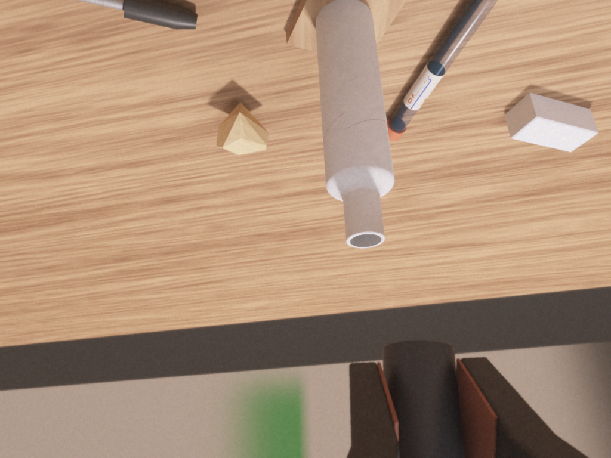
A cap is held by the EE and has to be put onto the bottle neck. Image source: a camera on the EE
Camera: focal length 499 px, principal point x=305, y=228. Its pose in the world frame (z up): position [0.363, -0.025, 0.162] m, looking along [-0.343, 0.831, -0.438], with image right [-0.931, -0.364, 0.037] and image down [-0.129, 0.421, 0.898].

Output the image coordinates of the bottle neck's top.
x=365, y=240
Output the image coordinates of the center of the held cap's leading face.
x=417, y=348
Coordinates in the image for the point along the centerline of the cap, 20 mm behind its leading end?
x=423, y=435
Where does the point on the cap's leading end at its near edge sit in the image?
x=418, y=339
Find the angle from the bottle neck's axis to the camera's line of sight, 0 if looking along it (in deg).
66 degrees
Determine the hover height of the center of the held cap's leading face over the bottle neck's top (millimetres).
36 mm
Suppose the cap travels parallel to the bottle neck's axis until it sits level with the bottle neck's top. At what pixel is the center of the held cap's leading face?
x=400, y=219
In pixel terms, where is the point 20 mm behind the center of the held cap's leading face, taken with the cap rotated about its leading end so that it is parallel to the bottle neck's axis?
x=429, y=435
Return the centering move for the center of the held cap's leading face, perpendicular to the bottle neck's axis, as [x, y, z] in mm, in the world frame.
[2.9, 15.4, 0.0]
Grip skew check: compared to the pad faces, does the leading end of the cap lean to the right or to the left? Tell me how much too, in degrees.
Right, 4 degrees
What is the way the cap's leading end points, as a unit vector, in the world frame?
[-0.07, -0.03, -1.00]
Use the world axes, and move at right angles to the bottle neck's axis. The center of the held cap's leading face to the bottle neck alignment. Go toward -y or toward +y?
+y
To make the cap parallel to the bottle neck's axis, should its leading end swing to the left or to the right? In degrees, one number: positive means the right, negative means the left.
-4
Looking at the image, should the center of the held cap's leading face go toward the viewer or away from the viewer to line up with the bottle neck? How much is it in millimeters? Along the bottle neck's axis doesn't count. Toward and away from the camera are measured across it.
Away, 11 mm
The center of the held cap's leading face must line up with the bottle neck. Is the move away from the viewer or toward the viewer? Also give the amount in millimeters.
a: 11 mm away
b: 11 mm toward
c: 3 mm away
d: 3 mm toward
a
